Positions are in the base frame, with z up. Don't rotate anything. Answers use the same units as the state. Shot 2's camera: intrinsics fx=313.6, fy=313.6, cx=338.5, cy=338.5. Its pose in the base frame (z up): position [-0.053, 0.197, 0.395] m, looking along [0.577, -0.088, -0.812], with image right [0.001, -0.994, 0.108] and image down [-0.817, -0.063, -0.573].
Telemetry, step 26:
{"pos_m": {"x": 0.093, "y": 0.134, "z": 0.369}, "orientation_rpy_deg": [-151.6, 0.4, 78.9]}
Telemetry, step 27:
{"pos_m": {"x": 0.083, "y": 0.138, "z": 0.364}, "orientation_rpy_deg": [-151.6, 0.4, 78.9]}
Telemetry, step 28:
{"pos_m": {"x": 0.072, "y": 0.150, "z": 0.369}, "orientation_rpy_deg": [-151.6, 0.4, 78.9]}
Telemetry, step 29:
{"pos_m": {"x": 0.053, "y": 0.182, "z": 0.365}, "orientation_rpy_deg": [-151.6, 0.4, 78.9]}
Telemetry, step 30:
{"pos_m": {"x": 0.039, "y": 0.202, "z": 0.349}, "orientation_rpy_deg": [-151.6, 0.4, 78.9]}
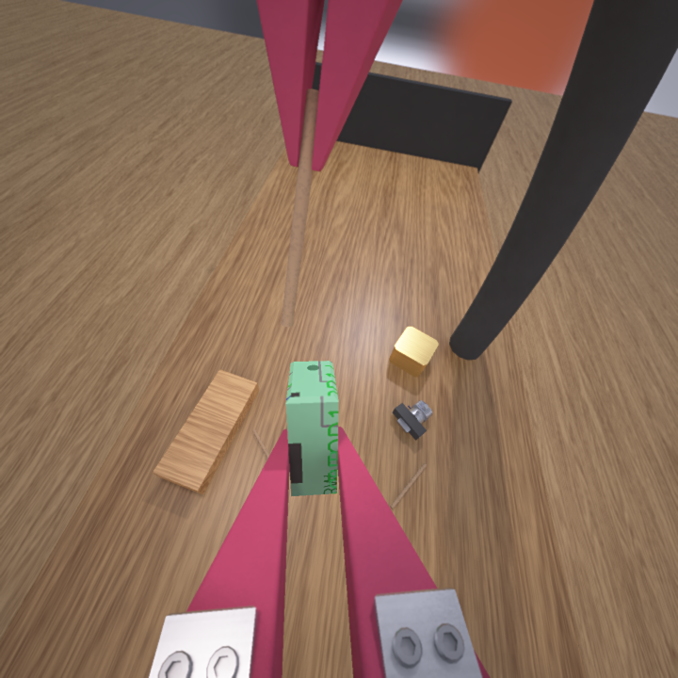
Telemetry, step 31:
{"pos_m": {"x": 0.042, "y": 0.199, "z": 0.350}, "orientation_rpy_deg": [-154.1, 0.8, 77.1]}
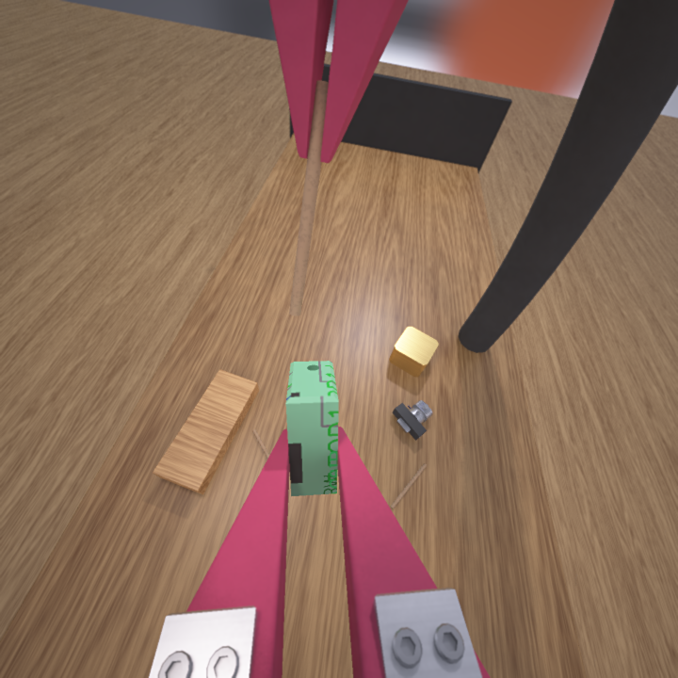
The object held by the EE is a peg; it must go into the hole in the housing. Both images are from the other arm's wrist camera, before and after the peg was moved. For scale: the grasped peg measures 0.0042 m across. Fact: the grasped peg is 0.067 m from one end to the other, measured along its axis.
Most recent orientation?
[-154.1, 0.8, 77.1]
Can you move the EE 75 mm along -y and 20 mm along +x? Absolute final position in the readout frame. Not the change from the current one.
{"x": 0.062, "y": 0.124, "z": 0.350}
